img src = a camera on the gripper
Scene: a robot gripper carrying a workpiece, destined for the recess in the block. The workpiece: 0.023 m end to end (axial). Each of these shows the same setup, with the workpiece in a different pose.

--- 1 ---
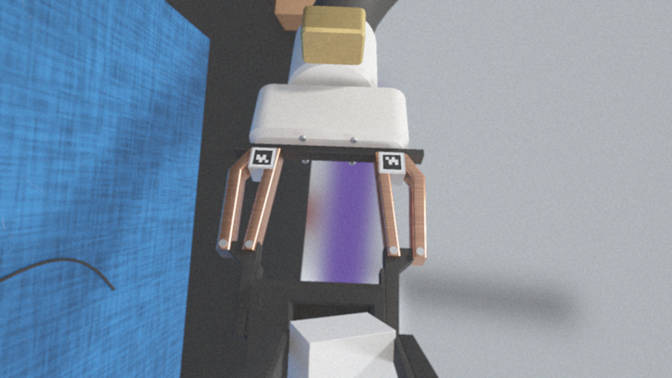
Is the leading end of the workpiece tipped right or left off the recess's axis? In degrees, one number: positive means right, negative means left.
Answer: -26
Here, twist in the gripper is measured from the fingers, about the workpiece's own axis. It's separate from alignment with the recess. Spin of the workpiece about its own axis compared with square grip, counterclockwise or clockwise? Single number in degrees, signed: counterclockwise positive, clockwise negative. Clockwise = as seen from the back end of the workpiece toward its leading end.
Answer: 0
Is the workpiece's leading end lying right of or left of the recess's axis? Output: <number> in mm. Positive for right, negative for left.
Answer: -0.3
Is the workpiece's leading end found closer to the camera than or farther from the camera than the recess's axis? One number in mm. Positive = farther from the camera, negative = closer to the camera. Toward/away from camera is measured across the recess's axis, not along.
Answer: -2.4
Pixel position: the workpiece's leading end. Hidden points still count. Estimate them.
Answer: (329, 343)
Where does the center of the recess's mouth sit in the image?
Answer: (330, 331)
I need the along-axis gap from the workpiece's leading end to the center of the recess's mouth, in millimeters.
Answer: 19.7 mm

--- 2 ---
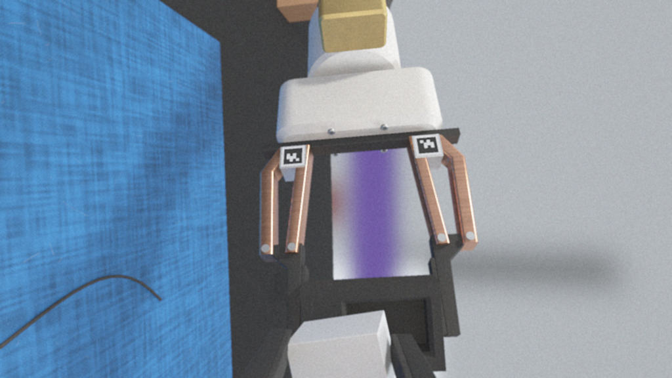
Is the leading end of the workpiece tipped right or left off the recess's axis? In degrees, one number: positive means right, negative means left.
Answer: 9
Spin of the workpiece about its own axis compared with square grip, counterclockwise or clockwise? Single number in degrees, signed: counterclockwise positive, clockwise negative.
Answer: 15
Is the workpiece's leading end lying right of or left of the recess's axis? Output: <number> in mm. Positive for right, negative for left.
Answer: -17.8
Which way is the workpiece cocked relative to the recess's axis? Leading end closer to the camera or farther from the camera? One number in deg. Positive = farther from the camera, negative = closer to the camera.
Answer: 0
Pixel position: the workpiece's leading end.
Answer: (348, 342)
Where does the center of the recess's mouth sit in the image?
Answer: (387, 328)
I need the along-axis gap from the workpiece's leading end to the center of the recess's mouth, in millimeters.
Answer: 14.4 mm

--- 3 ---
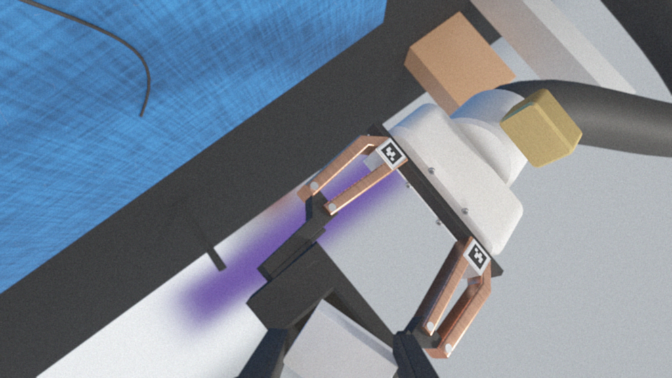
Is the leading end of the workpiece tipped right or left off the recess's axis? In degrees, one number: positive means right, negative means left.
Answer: 7
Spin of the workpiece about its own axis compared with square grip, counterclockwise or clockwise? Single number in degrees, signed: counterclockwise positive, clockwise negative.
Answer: -31
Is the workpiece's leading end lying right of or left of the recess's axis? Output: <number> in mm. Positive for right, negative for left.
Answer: 0.6
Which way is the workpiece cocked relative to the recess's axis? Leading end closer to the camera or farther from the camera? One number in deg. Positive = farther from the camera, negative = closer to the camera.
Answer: 6
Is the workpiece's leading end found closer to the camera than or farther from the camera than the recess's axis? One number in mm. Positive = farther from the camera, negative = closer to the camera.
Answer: -0.4
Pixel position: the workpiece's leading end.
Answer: (342, 346)
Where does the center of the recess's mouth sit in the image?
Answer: (339, 342)
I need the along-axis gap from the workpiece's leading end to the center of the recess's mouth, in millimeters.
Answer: 5.5 mm
